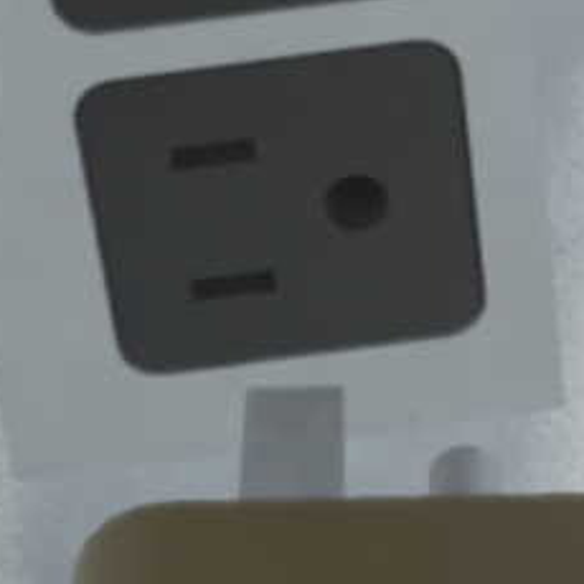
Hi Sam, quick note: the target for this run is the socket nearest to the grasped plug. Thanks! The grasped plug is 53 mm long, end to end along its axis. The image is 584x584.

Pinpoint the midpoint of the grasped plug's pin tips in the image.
[375, 472]
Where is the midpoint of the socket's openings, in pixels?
[285, 212]
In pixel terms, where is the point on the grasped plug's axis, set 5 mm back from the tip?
[376, 521]
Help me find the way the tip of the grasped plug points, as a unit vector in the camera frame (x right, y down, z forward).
[-0.01, -0.37, 0.93]
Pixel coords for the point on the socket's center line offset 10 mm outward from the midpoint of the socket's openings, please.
[290, 283]
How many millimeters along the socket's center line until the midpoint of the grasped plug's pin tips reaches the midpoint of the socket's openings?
36.4 mm
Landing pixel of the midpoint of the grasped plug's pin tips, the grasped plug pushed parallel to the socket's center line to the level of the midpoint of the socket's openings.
[342, 179]
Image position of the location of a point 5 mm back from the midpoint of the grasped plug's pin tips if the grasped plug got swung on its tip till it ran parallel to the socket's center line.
[381, 523]
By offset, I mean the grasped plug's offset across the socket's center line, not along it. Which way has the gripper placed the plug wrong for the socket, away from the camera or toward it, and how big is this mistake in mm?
Toward the camera, 2.7 mm.
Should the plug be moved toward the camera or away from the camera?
away from the camera
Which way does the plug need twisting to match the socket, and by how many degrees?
Counterclockwise, 5.5°
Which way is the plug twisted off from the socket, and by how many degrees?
Clockwise, 5.5°
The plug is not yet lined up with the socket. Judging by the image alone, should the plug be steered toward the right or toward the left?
Toward the left
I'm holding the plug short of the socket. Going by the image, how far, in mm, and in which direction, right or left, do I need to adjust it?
4.9 mm, left
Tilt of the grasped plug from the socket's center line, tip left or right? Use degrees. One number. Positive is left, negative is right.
-3.4
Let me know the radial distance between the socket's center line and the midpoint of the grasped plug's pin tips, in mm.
5.5 mm
